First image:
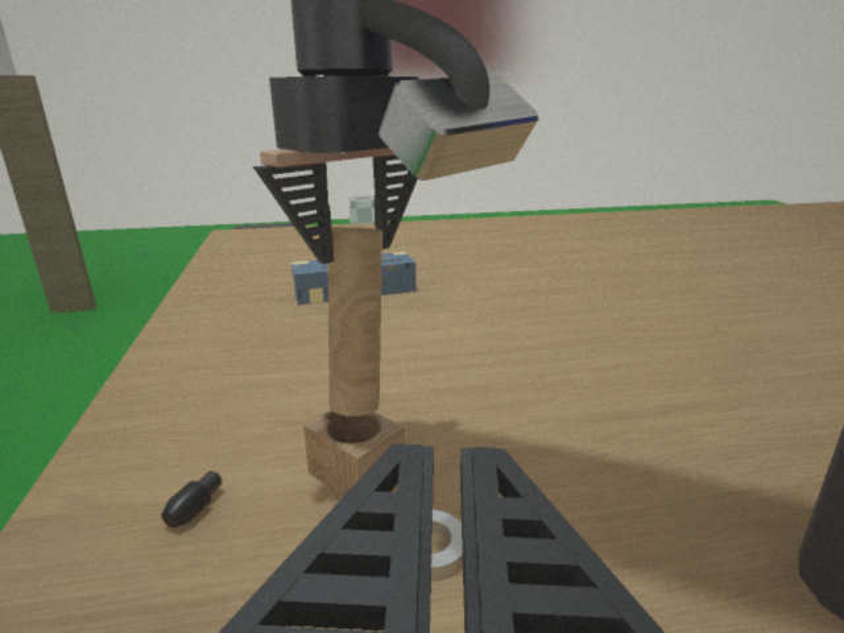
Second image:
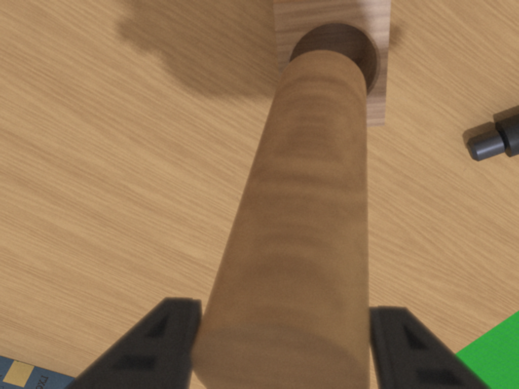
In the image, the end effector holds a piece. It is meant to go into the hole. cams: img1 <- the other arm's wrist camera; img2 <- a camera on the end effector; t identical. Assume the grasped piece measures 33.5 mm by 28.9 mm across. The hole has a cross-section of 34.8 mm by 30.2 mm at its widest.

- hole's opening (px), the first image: [353, 426]
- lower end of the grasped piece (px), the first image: [354, 405]
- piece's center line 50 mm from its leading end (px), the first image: [354, 322]
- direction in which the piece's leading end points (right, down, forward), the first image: [-0.03, 0.97, 0.26]
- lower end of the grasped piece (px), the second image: [321, 92]
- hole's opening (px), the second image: [332, 69]
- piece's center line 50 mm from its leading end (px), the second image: [307, 185]
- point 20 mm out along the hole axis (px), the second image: [338, 91]
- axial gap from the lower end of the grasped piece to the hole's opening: 10.3 mm
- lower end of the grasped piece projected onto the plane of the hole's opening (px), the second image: [319, 81]
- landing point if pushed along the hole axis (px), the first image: [355, 420]

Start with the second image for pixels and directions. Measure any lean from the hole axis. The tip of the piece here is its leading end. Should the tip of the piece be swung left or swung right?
It should be swung left.

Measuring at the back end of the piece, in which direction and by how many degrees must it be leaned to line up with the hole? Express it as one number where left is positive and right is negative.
-9°

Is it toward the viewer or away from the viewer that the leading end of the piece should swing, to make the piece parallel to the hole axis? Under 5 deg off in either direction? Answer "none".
none

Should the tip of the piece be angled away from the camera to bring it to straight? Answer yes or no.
yes

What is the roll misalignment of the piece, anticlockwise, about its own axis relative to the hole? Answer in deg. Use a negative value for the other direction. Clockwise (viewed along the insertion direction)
-7

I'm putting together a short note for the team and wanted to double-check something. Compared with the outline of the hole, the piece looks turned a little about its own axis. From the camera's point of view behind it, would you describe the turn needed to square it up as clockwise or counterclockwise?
Counterclockwise

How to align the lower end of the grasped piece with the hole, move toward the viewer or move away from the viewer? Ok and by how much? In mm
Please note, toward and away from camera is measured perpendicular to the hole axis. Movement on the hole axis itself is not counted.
toward, 3.0 mm

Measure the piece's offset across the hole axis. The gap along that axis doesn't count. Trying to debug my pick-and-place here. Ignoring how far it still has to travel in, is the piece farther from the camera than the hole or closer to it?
Farther
